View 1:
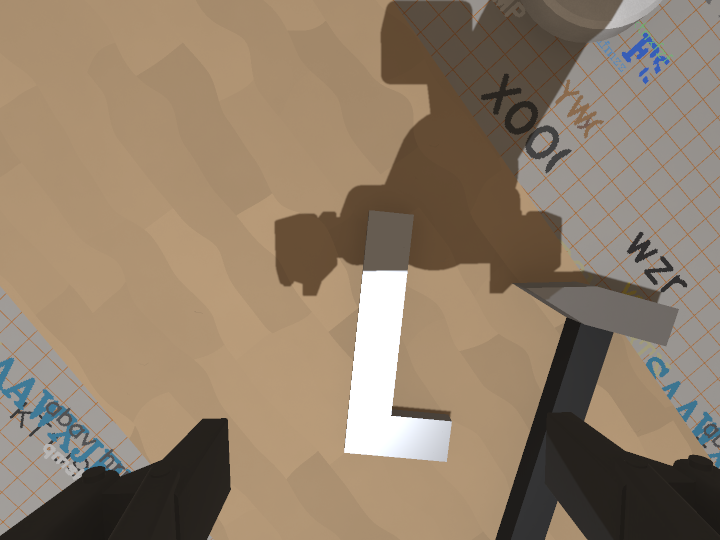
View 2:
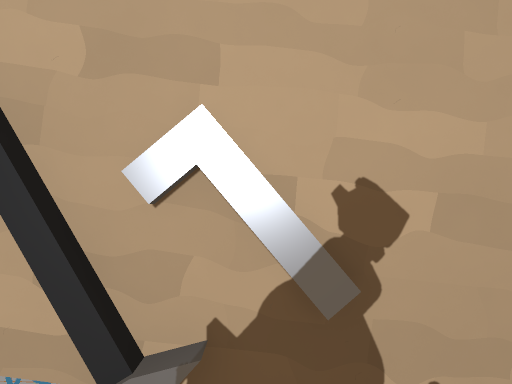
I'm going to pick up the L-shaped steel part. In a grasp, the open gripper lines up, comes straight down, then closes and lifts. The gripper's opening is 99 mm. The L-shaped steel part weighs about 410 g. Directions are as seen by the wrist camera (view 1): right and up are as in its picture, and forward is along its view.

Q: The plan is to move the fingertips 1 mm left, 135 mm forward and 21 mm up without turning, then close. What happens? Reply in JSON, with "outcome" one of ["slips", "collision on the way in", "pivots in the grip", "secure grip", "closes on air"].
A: {"outcome": "secure grip"}

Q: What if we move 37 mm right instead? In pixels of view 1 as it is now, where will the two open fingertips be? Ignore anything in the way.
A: (348, 454) and (663, 449)
